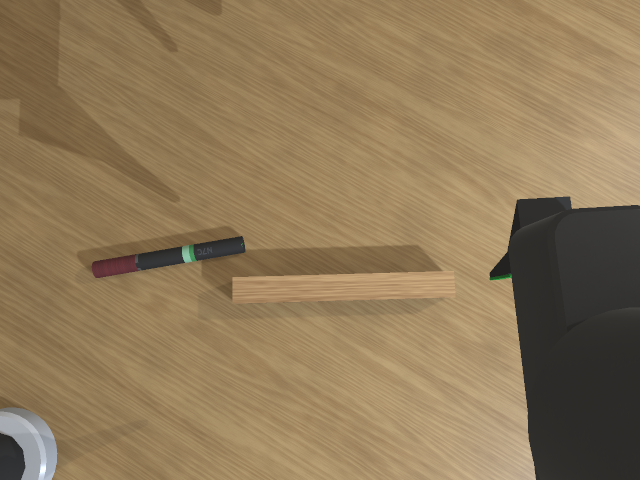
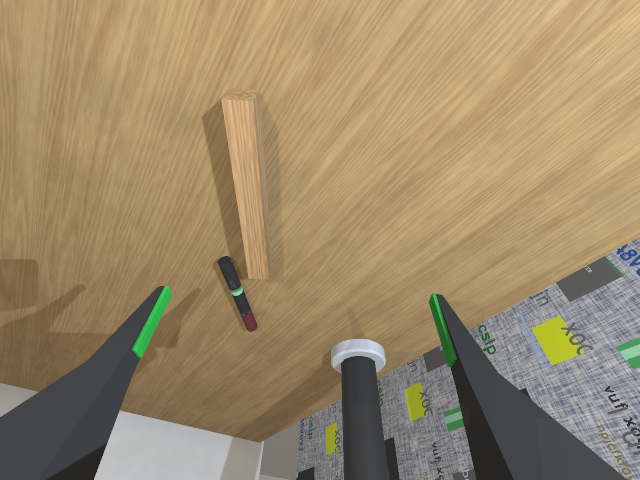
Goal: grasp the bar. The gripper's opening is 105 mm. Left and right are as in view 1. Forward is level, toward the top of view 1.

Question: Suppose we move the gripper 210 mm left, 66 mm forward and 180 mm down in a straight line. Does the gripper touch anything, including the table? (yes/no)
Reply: no
